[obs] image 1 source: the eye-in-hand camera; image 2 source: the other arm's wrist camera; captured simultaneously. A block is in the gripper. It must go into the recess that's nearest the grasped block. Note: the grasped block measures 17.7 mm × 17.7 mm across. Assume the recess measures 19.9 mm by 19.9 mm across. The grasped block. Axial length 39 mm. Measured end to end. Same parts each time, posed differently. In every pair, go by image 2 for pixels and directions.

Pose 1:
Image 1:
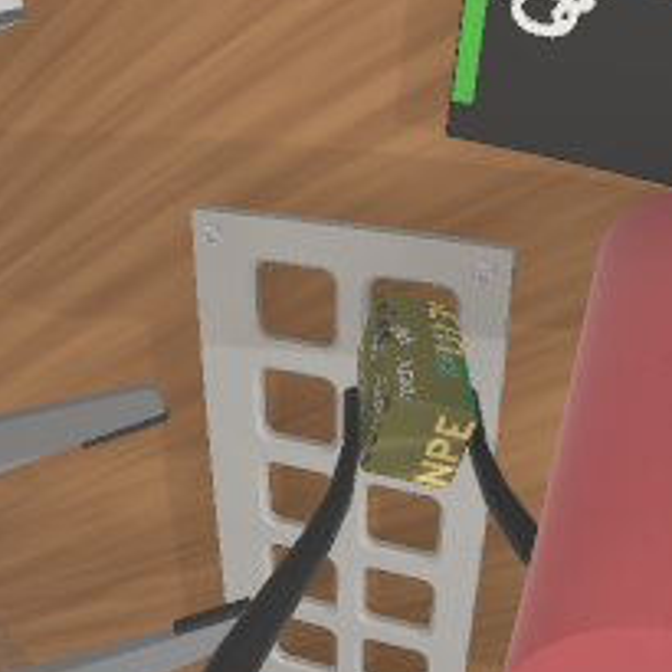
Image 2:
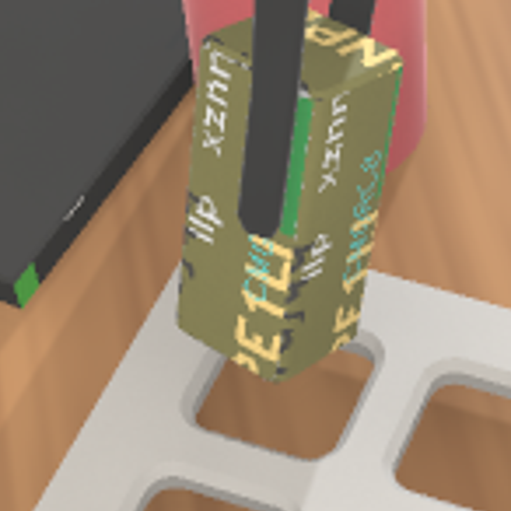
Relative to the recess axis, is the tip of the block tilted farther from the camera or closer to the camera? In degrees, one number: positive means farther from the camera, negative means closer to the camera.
-15
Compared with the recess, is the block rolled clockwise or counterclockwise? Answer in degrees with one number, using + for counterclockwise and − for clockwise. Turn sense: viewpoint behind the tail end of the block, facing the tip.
-16
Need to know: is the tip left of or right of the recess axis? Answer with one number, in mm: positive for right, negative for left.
-1.3
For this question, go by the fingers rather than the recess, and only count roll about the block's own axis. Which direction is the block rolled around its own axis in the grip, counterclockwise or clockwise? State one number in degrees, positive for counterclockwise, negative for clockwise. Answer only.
-16
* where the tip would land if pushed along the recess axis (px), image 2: [271, 367]
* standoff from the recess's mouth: 7.0 mm

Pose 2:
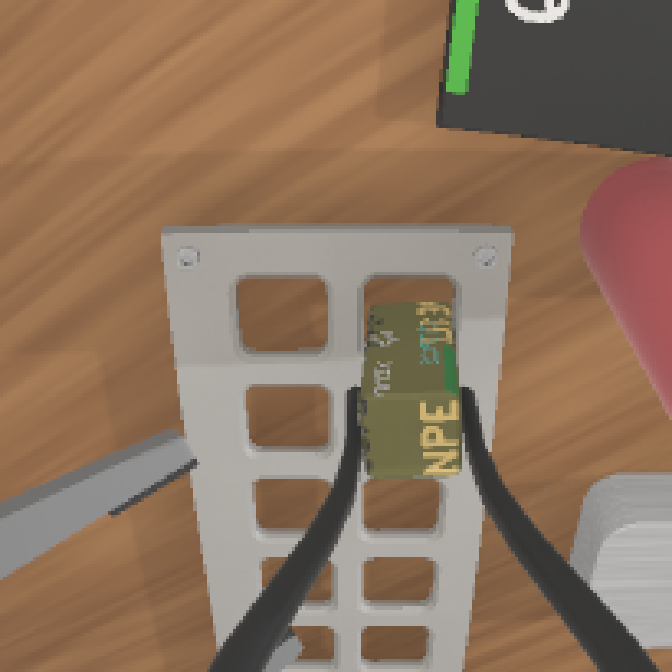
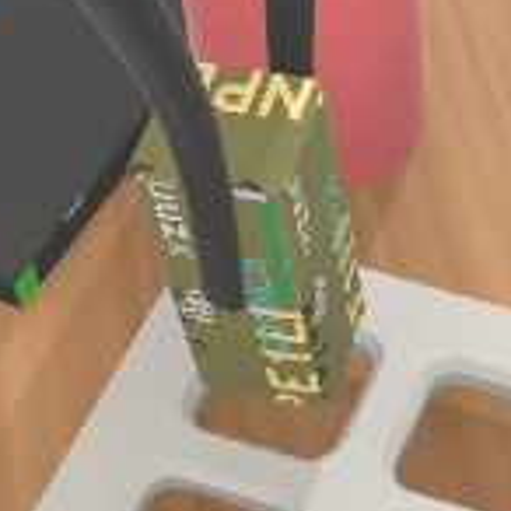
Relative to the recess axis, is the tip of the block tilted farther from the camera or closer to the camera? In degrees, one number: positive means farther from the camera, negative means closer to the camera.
+1
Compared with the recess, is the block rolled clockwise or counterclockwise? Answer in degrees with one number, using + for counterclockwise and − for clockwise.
+5
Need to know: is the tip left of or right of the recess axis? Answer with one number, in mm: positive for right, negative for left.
+0.7
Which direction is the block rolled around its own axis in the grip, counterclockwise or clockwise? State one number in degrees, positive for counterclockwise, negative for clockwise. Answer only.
+5
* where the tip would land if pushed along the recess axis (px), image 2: [288, 378]
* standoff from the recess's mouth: 7.0 mm

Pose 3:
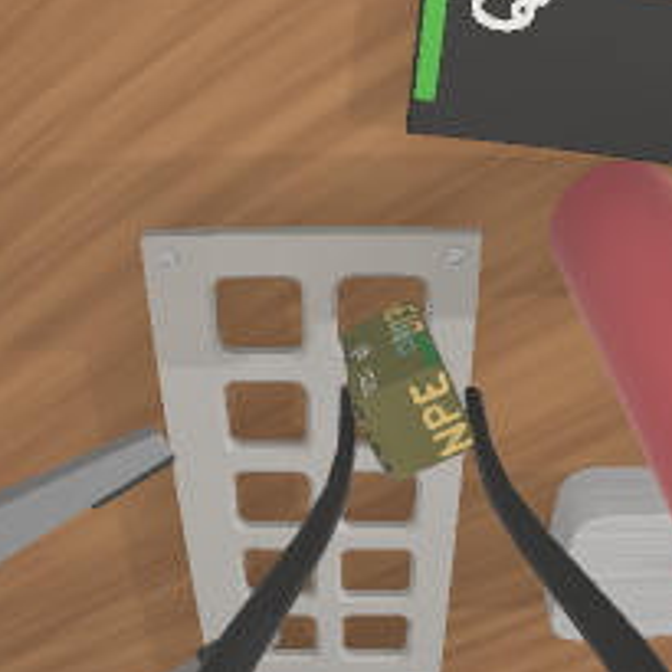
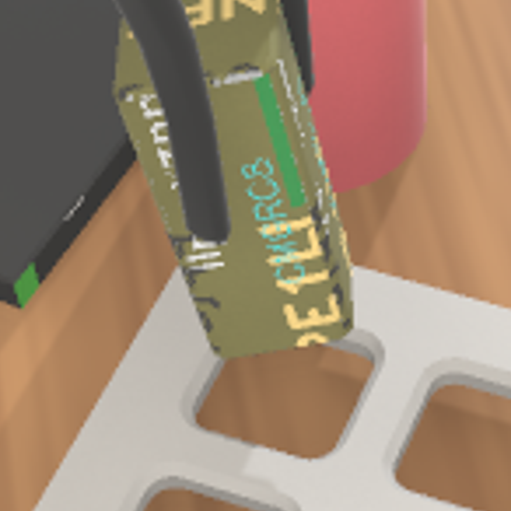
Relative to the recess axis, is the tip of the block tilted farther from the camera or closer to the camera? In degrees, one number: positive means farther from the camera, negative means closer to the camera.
-9
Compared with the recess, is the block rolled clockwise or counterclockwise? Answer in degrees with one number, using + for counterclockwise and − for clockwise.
+25
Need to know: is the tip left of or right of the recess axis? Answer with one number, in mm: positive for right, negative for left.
+1.2
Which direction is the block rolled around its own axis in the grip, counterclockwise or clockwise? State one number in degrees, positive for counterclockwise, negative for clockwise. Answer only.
+25
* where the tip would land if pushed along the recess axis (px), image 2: [291, 368]
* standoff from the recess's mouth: 12.6 mm

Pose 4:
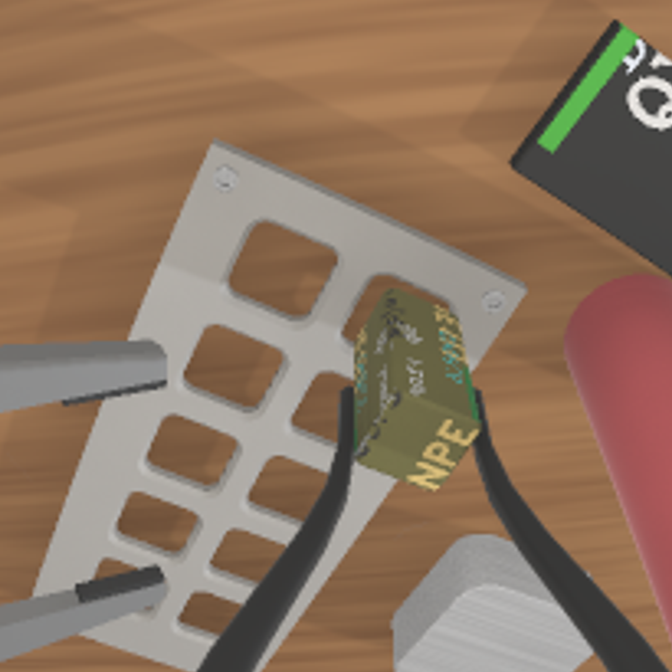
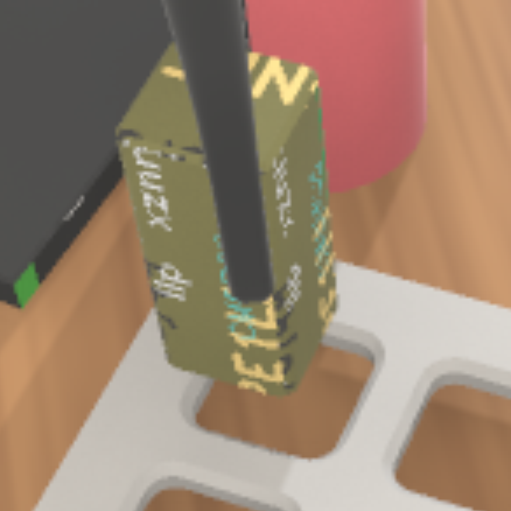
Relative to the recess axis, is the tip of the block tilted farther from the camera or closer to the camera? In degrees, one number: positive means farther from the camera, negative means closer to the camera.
0
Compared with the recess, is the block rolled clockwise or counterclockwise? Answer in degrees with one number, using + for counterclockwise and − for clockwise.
+1
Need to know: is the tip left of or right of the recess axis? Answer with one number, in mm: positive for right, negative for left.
-3.0
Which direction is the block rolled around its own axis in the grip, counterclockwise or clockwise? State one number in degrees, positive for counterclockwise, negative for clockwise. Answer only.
-26
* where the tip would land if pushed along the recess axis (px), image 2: [259, 371]
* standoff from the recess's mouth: 7.6 mm
